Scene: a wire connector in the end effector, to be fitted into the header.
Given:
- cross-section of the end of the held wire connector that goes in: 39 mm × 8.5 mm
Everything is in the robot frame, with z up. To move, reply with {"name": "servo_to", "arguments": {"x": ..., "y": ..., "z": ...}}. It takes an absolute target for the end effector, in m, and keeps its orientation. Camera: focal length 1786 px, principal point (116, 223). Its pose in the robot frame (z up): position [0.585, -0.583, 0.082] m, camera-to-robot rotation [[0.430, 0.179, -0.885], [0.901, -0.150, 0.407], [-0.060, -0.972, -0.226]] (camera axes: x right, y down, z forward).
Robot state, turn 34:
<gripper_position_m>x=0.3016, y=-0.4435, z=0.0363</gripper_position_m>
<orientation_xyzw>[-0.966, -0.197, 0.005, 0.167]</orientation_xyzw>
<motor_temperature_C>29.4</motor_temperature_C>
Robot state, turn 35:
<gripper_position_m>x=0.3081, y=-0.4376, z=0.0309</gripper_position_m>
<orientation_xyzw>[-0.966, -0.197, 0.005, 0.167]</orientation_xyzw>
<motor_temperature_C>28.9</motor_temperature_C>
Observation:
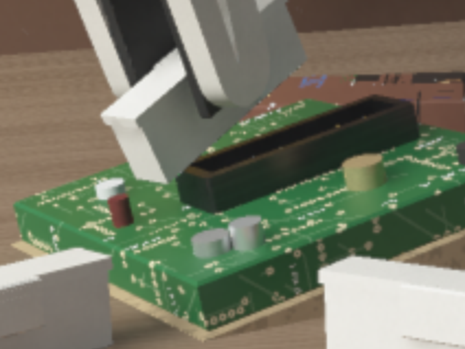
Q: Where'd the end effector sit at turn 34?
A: x=0.3016, y=-0.4435, z=0.0363
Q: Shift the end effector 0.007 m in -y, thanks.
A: {"name": "servo_to", "arguments": {"x": 0.3081, "y": -0.4446, "z": 0.0309}}
